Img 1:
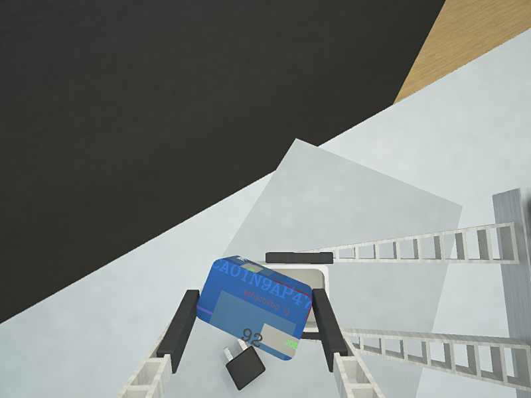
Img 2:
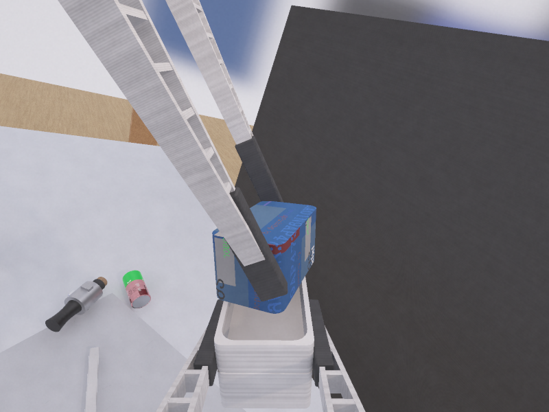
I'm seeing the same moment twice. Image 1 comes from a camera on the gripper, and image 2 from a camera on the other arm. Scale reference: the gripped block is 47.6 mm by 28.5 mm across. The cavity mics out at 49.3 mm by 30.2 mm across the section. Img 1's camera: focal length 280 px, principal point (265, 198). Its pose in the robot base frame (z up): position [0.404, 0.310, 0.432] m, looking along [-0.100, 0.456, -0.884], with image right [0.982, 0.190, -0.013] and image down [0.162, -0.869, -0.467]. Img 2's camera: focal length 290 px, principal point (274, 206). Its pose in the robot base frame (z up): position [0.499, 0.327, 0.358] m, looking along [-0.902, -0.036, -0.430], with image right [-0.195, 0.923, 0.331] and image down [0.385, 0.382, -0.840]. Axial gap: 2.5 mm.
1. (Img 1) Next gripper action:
Tilt the gripped block's tail end 5.4 degrees to the right, pivoting on its leading end. Twist it 21.7 degrees anticlockwise, as seen from its tail end. Shift the gripped block 8 mm to the right and 1 mm toward the bottom of the picture. Then slide it straight in.

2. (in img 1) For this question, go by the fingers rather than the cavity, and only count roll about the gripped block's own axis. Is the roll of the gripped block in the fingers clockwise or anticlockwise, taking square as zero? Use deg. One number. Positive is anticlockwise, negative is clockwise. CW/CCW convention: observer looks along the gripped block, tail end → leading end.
-21.8

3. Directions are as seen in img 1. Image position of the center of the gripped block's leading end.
(262, 295)

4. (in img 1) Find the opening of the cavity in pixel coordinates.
(278, 297)

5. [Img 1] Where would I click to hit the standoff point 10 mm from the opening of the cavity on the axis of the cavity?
(277, 301)

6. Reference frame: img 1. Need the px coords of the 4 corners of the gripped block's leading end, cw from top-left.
(232, 253), (315, 288), (295, 341), (213, 302)

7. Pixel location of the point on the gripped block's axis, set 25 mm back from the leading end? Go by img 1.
(252, 306)

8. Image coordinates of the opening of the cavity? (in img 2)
(266, 292)

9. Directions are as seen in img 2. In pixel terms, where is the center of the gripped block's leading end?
(270, 275)

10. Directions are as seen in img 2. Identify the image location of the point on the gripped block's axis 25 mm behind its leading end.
(270, 221)

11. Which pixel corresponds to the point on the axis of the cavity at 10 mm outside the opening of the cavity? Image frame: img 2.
(266, 272)

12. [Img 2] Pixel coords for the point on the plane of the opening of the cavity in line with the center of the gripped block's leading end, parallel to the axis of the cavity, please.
(270, 279)

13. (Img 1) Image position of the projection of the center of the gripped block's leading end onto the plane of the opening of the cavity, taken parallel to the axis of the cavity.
(263, 294)
